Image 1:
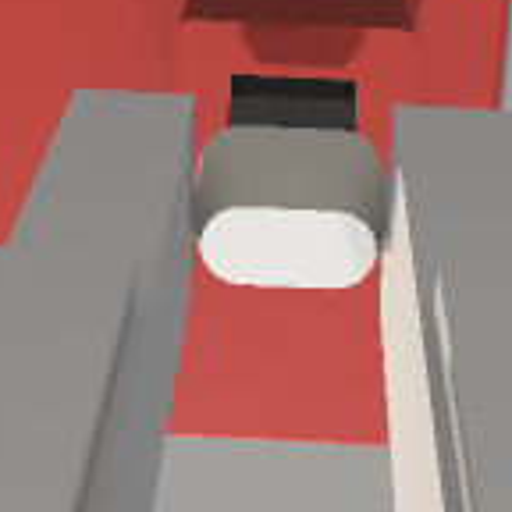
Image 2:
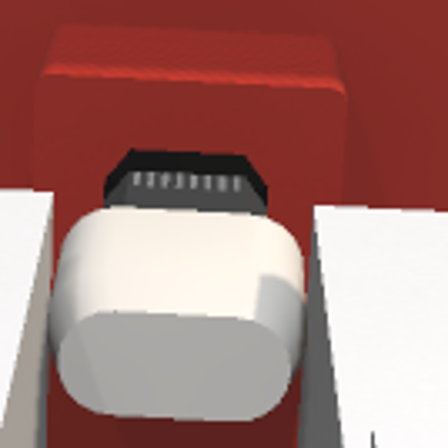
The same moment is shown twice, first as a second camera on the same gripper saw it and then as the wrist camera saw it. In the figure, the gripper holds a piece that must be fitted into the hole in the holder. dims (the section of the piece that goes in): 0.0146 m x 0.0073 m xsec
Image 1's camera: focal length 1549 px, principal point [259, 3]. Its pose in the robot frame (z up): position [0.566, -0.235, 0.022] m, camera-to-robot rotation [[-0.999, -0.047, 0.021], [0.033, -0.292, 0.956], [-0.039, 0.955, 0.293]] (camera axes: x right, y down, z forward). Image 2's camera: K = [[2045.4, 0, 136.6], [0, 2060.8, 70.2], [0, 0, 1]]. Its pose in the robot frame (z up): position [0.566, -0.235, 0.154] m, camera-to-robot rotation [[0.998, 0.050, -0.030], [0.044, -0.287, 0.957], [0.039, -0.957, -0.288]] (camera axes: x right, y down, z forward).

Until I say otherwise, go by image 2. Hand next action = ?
It's lined up and straight, so push it straight in.
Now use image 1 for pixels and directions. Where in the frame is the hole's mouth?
[292, 107]
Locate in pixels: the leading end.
[291, 125]
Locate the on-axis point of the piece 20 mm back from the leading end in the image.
[289, 195]
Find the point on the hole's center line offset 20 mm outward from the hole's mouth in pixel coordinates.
[289, 172]
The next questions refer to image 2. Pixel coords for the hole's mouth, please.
[185, 191]
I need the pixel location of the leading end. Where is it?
[185, 211]
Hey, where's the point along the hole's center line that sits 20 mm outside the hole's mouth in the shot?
[180, 275]
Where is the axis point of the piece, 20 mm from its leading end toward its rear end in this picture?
[178, 299]
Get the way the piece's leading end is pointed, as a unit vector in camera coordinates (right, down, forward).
[0.05, -0.28, 0.96]
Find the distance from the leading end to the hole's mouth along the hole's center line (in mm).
5.7
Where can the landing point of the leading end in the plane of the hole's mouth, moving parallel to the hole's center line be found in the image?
[186, 189]
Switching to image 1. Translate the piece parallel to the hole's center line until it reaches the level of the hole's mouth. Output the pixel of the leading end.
[291, 108]
